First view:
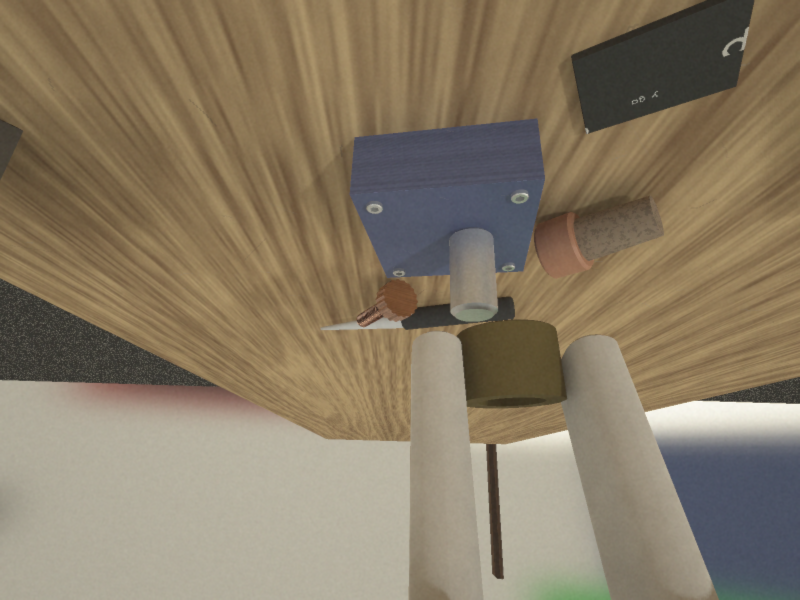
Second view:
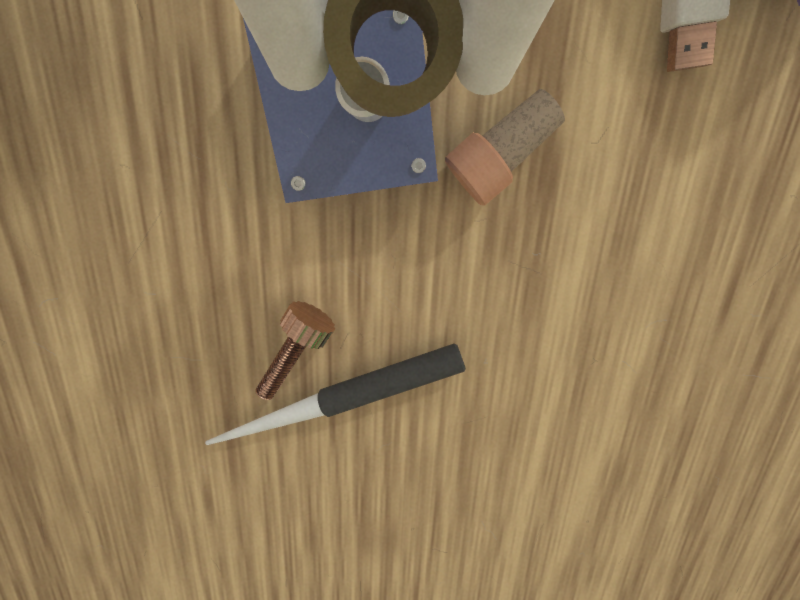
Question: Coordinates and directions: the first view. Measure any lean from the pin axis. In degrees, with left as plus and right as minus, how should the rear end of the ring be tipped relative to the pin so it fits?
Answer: +2°
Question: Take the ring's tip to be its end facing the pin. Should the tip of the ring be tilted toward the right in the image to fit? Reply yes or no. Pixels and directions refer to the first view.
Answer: yes
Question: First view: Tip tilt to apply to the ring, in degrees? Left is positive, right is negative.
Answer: -2°
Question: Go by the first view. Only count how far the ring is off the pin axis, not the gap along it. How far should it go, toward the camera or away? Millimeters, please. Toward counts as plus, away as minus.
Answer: -4.3 mm
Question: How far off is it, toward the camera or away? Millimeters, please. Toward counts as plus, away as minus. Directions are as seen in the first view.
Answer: +4.3 mm
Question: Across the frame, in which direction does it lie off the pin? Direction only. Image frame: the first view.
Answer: right
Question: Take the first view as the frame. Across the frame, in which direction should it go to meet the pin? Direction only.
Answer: left
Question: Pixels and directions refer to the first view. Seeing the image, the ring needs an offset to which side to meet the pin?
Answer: The left
